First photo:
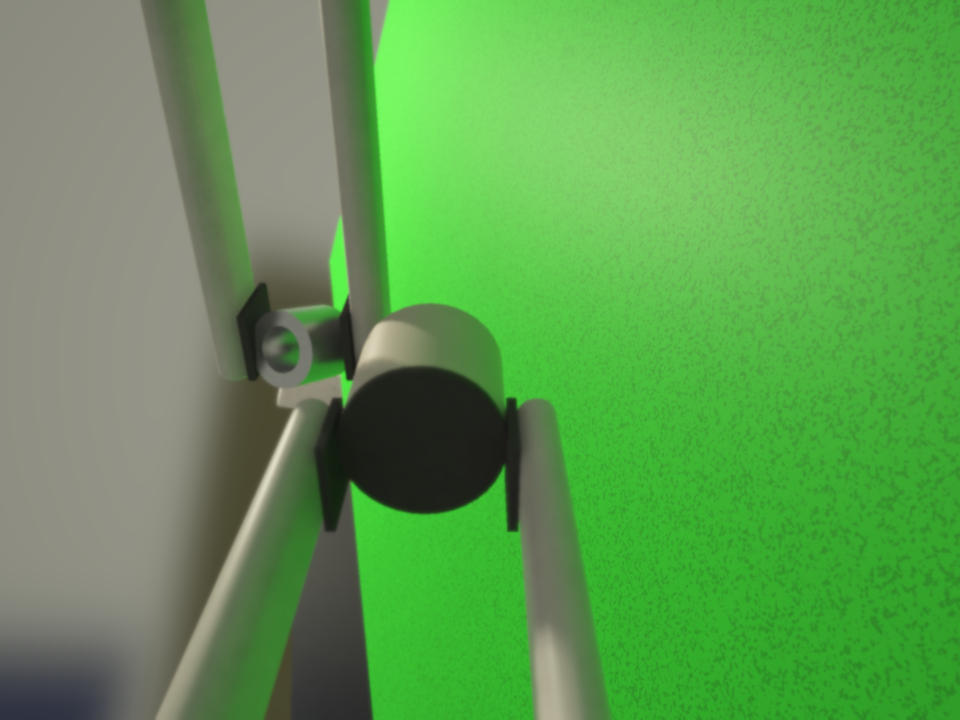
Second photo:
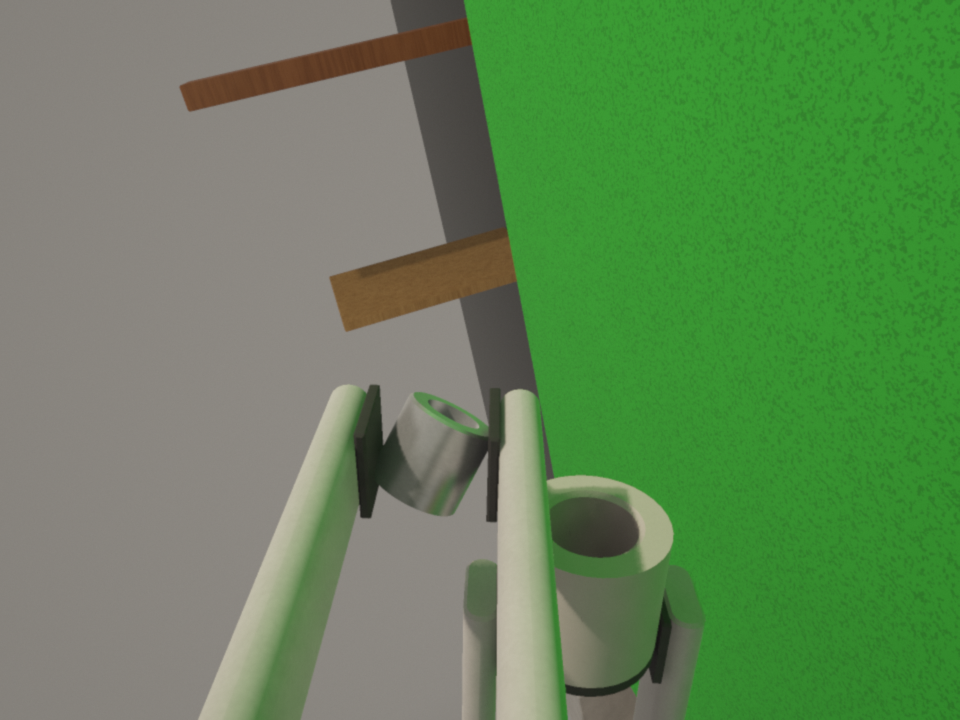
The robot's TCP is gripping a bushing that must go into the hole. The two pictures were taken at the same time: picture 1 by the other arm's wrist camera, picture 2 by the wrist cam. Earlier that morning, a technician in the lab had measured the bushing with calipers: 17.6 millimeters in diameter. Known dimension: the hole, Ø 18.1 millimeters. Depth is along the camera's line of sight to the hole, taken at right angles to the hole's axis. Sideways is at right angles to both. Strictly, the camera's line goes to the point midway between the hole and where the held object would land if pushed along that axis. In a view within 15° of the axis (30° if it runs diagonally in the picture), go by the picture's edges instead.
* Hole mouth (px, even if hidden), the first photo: [432, 368]
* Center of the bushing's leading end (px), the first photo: [280, 349]
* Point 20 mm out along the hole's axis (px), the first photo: [437, 328]
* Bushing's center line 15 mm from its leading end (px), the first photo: [323, 341]
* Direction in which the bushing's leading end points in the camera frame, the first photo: [-0.44, 0.14, -0.89]
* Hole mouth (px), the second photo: [592, 521]
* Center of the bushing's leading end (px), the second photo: [413, 489]
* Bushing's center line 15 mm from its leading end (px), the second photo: [450, 420]
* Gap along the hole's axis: 6.9 mm
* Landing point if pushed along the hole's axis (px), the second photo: [414, 519]
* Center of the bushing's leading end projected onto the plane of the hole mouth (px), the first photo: [272, 364]
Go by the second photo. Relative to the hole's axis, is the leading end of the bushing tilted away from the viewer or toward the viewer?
Toward
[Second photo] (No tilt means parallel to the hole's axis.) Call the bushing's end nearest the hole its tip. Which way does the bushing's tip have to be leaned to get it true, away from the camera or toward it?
Away
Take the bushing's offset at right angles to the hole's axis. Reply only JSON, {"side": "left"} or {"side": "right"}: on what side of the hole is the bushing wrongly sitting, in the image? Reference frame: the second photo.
{"side": "left"}
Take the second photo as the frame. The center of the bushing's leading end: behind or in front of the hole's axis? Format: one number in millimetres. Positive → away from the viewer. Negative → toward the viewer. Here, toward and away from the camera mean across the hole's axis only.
-1.9
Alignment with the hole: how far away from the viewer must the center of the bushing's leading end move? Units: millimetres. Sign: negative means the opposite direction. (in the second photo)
1.9
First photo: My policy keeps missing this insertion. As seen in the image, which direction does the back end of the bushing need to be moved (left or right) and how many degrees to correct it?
Left, 31 degrees
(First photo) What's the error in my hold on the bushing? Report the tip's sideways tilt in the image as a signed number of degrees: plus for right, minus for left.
-31°
